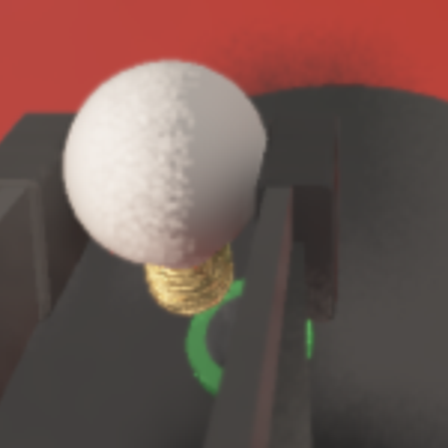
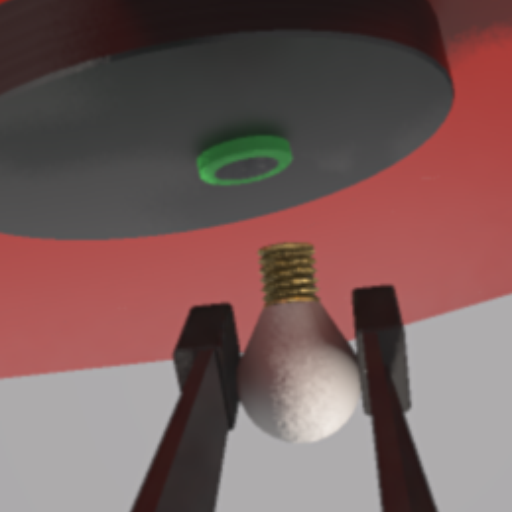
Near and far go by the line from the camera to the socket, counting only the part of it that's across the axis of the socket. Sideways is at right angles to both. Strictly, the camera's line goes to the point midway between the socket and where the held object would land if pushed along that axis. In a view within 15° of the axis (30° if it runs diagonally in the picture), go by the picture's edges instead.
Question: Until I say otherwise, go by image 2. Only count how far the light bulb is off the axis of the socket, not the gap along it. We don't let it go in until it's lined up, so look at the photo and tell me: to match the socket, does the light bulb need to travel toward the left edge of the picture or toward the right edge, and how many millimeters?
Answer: Toward the left edge, 4.4 mm

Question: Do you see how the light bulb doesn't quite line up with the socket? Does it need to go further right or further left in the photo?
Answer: It needs to go further left.

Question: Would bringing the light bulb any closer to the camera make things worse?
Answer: Yes

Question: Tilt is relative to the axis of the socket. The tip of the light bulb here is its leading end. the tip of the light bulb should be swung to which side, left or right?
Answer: left

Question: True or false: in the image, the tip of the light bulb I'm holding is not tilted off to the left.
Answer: True
